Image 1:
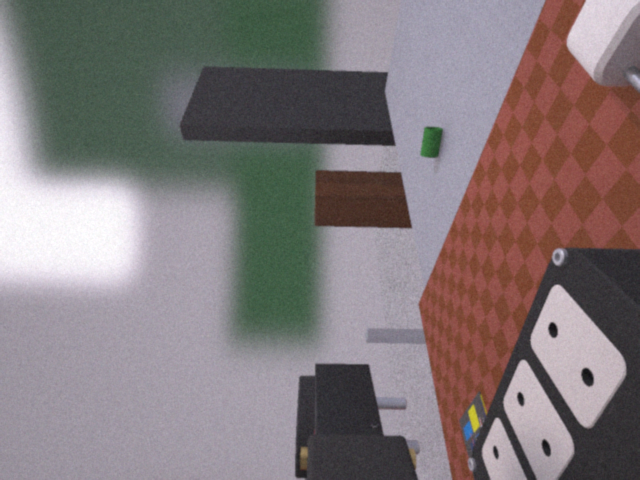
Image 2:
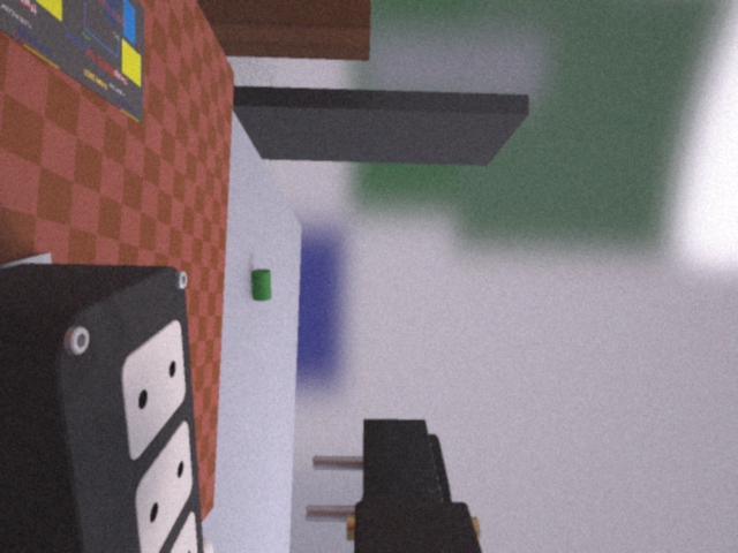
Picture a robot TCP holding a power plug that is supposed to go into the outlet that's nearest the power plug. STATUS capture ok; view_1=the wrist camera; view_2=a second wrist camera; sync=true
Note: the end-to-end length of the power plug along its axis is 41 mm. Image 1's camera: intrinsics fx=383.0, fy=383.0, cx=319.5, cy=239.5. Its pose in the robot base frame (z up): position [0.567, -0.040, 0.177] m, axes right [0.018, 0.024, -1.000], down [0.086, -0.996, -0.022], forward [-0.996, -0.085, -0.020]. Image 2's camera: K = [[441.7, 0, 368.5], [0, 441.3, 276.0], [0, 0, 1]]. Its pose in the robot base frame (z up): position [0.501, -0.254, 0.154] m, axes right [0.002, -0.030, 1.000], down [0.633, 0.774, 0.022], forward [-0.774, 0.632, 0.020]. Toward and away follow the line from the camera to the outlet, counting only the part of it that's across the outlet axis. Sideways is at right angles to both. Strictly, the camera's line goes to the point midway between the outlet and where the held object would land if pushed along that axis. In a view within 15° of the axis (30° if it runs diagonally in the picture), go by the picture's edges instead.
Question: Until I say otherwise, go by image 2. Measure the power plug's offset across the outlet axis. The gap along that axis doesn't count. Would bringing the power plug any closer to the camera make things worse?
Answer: Yes
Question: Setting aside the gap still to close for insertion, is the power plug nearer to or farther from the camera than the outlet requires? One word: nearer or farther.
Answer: nearer
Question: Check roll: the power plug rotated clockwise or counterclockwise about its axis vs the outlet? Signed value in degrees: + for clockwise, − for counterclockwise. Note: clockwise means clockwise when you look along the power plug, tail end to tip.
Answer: -9
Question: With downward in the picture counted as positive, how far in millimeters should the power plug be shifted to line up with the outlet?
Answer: +1 mm
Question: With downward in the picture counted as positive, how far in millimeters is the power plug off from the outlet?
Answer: -1 mm
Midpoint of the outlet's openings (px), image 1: [532, 422]
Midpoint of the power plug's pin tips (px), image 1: [411, 424]
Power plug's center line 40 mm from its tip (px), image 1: [300, 422]
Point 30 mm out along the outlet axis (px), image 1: [450, 420]
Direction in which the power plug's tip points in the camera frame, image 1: [1.00, 0.02, 0.02]
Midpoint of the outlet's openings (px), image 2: [168, 489]
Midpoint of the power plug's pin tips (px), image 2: [309, 486]
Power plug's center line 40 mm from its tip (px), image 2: [438, 488]
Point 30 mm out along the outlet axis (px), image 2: [265, 490]
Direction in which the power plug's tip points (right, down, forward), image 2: [-1.00, -0.02, -0.02]
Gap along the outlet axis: 44 mm
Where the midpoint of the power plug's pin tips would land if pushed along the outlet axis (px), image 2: [167, 484]
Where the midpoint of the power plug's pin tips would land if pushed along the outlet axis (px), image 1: [531, 425]
